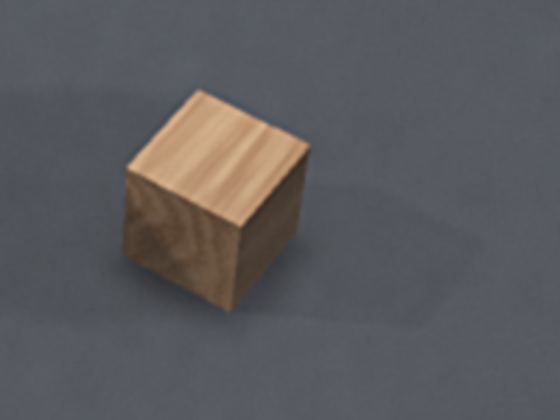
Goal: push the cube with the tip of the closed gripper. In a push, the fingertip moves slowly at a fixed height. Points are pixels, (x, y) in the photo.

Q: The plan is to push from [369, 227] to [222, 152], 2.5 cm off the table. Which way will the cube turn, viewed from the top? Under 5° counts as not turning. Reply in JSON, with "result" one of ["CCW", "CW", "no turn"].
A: {"result": "CCW"}
